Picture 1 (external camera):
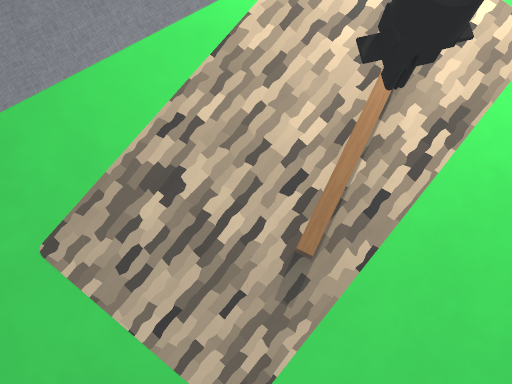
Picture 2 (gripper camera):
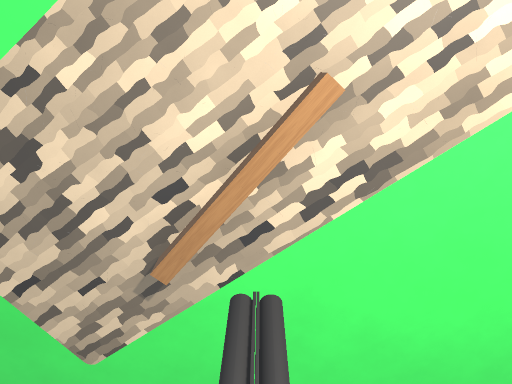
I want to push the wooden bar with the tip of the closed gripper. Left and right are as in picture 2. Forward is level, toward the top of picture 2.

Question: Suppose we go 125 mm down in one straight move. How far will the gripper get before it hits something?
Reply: All the way
